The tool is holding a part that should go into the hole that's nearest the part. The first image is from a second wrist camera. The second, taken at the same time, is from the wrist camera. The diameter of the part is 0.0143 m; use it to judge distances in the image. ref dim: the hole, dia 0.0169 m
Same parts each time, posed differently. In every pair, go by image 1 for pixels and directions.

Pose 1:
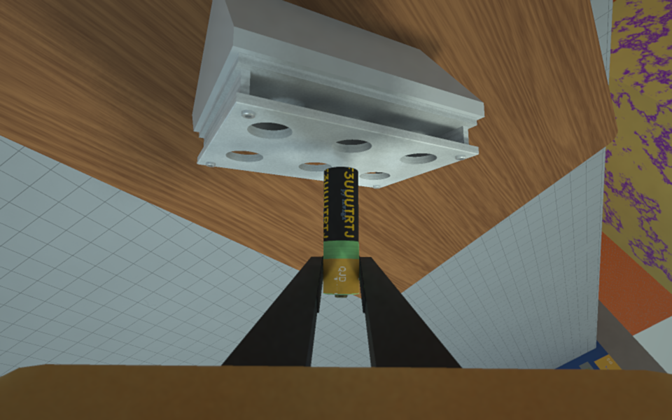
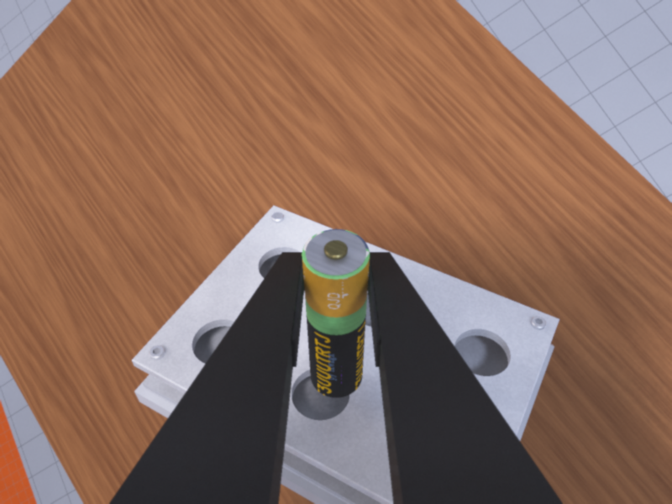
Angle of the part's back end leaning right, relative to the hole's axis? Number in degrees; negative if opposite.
0
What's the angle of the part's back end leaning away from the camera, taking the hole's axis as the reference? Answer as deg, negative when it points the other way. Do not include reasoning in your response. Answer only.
0
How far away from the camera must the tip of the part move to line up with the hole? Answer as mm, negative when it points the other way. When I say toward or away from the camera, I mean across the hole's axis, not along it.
1

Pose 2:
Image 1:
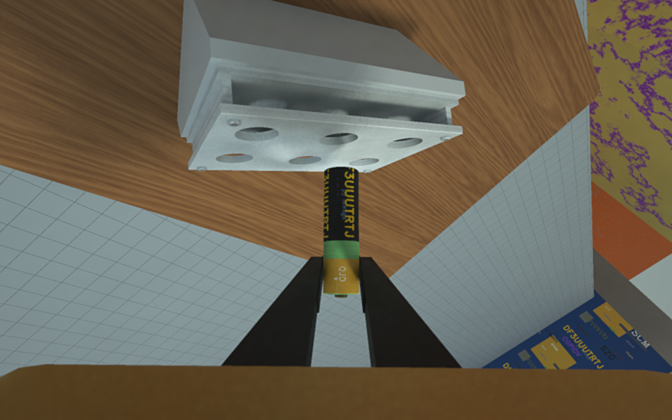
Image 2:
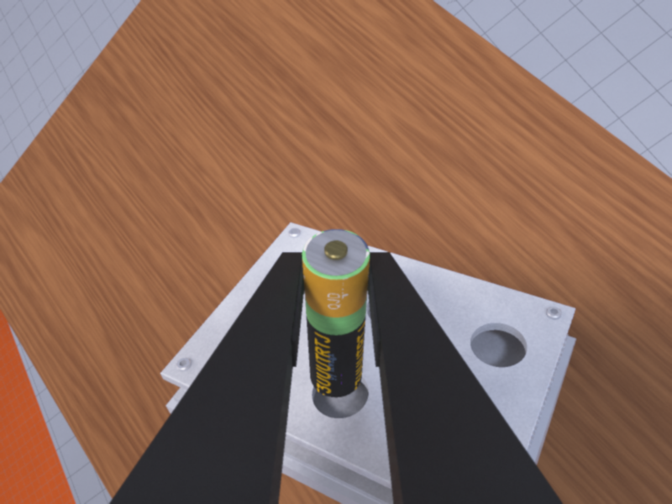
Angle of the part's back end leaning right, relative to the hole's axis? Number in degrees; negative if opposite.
-6
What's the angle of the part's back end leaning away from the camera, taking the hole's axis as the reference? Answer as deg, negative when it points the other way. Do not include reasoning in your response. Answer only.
-4
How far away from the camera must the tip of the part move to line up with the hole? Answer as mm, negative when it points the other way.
4

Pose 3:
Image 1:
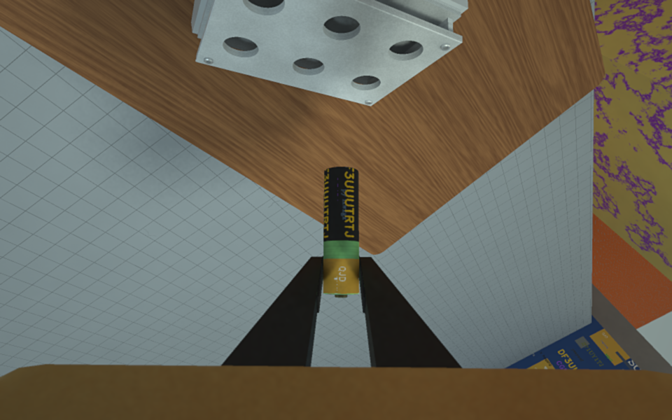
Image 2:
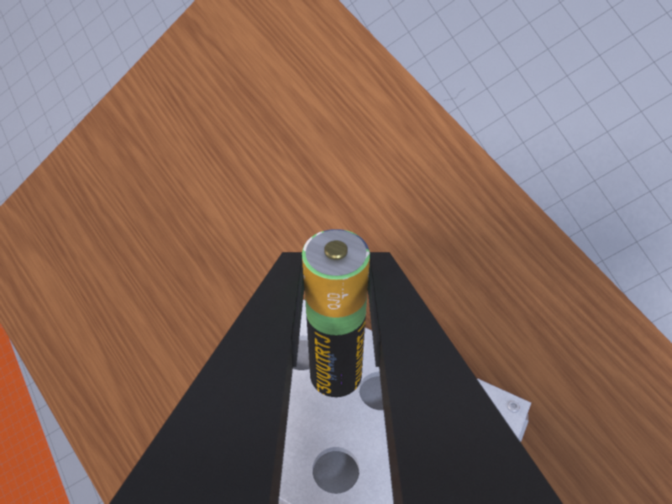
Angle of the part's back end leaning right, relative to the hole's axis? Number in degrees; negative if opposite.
0
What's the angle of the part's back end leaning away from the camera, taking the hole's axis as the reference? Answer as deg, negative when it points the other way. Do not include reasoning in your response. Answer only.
0
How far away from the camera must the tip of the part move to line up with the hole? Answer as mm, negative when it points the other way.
0

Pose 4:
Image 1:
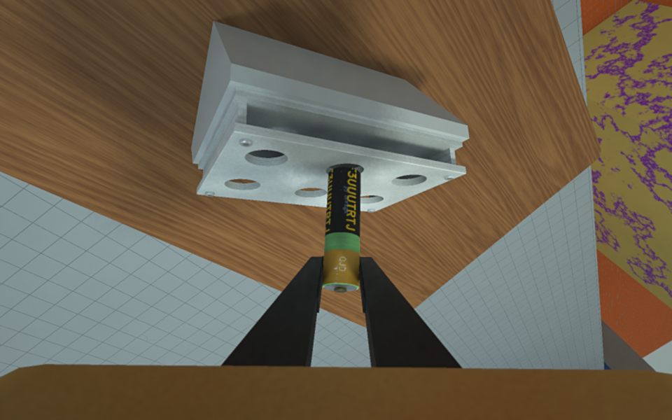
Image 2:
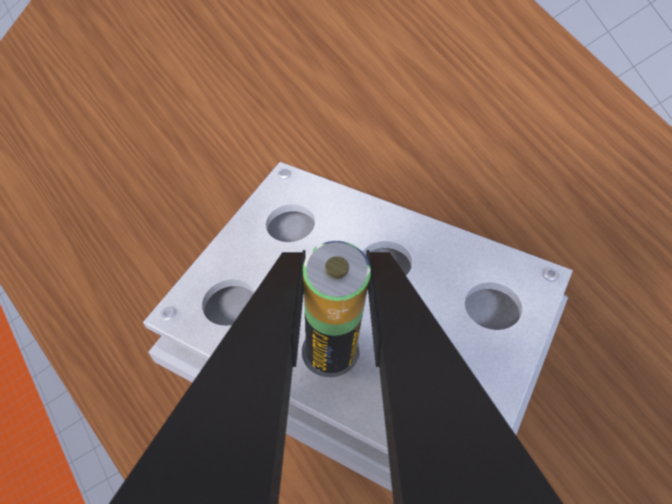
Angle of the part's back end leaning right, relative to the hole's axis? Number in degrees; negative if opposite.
-4
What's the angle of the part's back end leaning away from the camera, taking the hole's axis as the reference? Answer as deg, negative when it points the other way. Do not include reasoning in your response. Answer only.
-9
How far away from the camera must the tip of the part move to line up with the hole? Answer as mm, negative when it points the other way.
1

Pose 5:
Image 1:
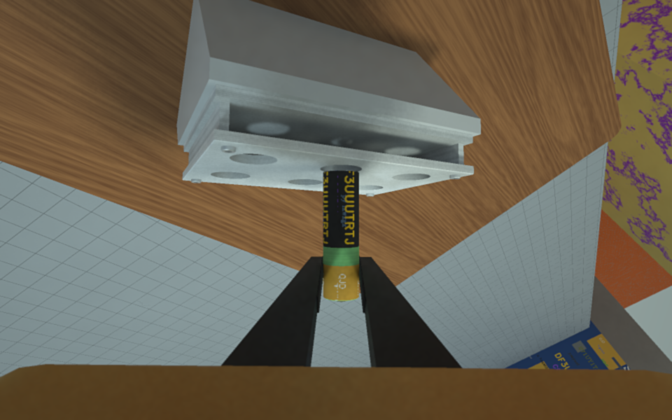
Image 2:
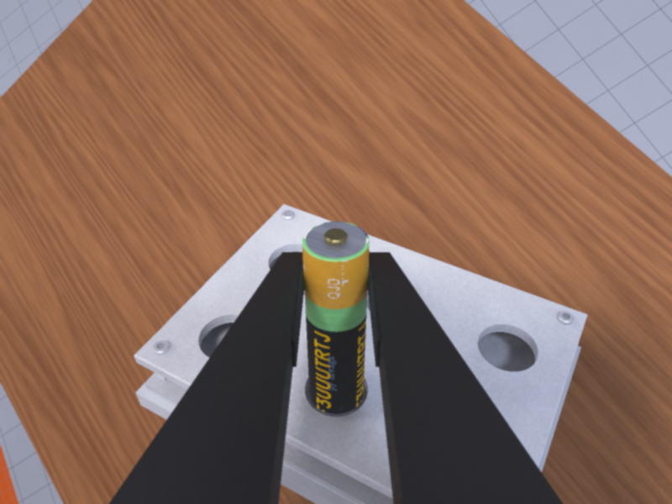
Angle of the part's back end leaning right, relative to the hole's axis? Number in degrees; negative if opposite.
0
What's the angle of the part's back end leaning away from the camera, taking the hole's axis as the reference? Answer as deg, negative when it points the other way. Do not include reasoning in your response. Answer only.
6
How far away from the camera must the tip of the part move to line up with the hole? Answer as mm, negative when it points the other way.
2
